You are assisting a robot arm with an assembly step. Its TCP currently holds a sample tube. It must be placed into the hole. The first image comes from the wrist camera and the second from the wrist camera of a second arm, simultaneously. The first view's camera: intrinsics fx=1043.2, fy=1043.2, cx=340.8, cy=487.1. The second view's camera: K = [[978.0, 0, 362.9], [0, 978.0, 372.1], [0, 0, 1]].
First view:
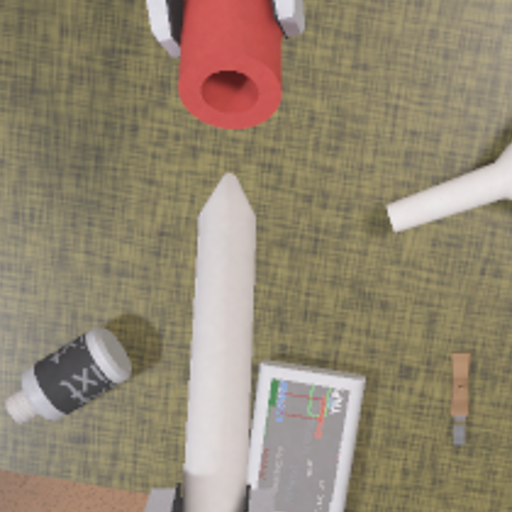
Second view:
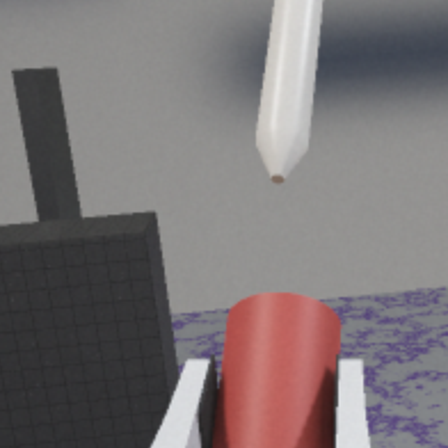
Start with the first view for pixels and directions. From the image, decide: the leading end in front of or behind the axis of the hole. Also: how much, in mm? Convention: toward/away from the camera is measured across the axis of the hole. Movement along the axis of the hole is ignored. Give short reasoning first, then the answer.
The first view: leading end at [229, 178], hole at [230, 92]
The second view: leading end at [277, 179], hole at [284, 324]
Let g be the gap along the axis, d the offset away from the first view's camera, and s the offset to the right in the first view
s ≈ 0.6 mm
In the first view it looks 14.2 mm out along the axis: 0.72 g + 0.7 d = 14.2
In the second view it looks 26.2 mm out along the axis: 0.85 g - 0.48 d - 0.22 s = 26.2
Solving: g = 26.8 mm, d = -7.3 mm
=> 7.3 mm in front
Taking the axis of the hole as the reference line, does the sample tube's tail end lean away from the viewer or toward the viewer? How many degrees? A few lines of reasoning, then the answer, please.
If it were straight, the sample tube would be seen about 50° from end-on
It's seen about 51° from end-on
Its tail end leans 51 - 50 = 1° away from the viewer, so its leading end points toward the viewer
=> 1° away
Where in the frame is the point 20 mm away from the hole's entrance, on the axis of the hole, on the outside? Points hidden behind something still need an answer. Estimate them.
[226, 174]
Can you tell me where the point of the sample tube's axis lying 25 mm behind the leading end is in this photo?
[224, 298]
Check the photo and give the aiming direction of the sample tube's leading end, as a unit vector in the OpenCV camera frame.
[0.00, -0.93, 0.38]
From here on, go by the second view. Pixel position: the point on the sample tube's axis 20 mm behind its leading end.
[286, 100]
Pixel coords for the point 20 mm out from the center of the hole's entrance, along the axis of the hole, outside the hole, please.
[292, 232]
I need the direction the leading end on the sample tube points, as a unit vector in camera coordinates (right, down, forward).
[-0.05, 0.86, -0.51]
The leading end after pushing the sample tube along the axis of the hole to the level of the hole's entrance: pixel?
[265, 302]
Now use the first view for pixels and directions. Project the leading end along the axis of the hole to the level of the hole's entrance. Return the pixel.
[234, 64]
